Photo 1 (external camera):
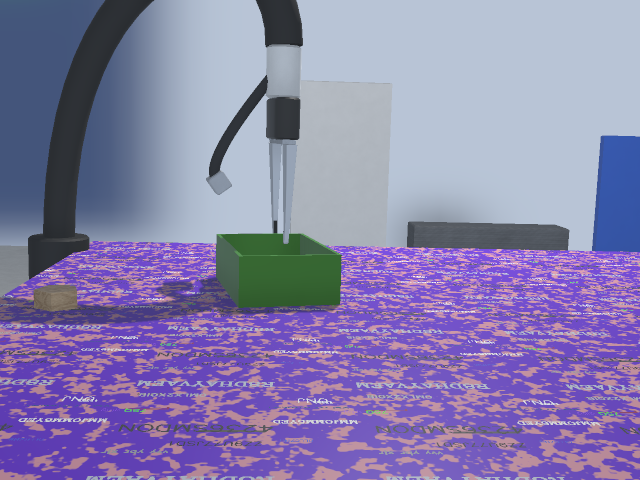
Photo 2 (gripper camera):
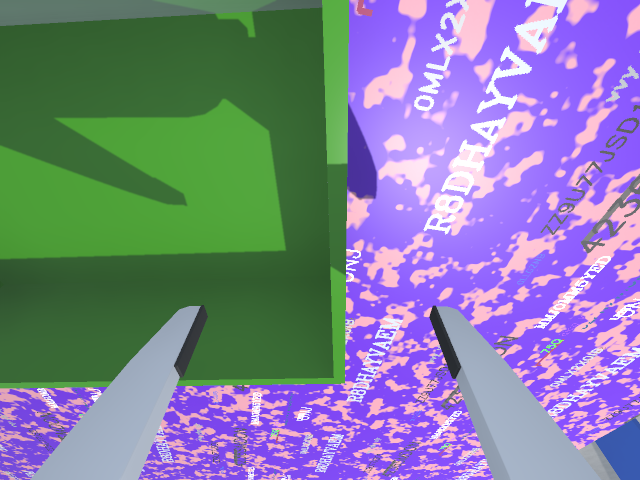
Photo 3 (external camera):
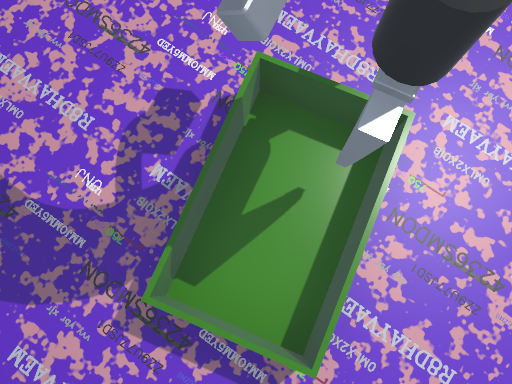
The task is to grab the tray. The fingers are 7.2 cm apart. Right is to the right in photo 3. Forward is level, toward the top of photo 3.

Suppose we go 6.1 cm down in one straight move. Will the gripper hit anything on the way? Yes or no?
Yes
